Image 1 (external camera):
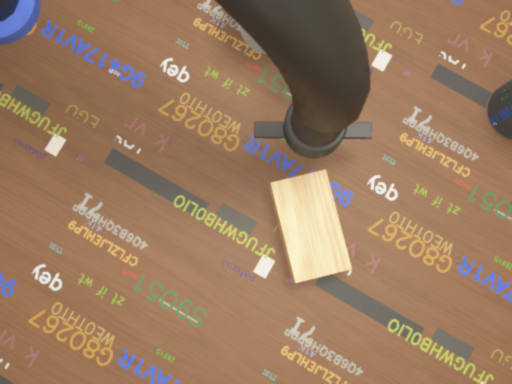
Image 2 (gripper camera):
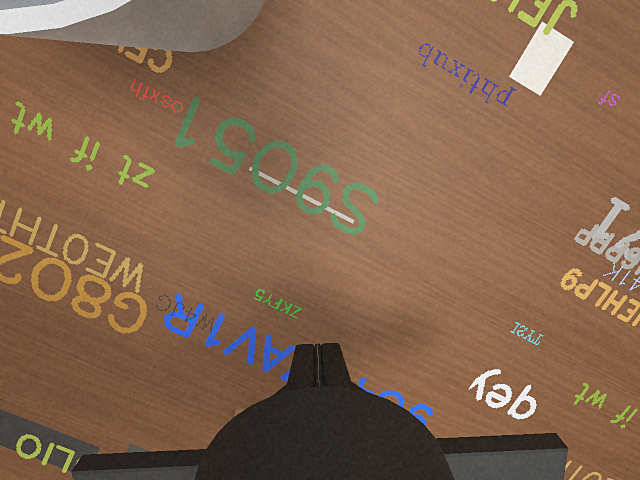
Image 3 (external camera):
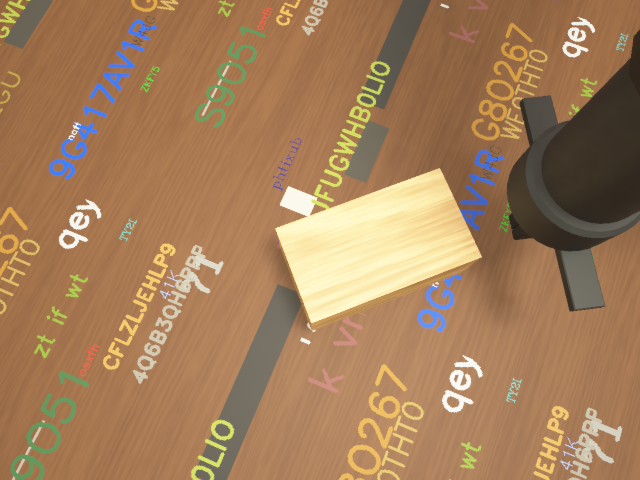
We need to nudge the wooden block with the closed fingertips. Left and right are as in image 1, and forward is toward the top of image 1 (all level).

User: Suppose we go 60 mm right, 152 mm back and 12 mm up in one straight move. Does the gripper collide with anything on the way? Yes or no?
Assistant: Yes
